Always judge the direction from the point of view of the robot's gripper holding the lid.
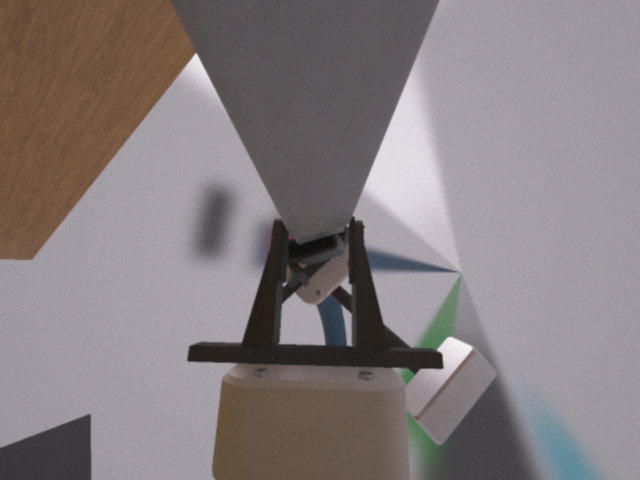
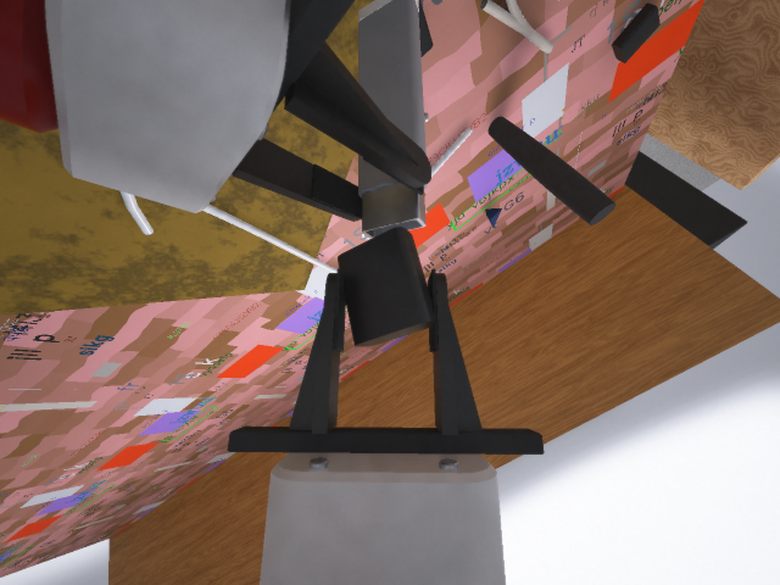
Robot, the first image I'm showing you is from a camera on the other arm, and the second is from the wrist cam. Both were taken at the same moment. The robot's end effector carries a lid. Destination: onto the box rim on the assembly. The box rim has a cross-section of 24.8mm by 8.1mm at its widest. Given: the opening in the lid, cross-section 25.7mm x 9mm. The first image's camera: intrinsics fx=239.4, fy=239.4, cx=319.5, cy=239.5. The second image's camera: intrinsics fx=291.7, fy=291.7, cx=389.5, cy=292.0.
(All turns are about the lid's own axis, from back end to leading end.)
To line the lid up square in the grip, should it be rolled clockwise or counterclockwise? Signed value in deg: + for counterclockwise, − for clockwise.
-28.5
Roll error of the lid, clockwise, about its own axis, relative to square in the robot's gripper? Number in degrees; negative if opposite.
-28.5
